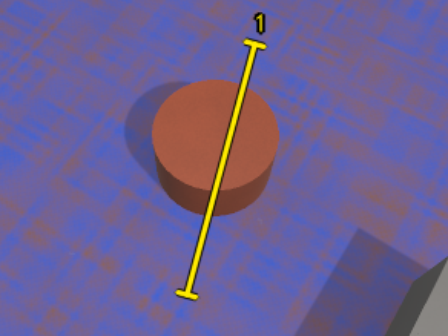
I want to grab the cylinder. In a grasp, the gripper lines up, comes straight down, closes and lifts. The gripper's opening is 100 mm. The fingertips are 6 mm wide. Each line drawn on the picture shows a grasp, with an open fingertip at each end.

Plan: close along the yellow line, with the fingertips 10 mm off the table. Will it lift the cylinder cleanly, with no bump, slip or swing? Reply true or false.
true
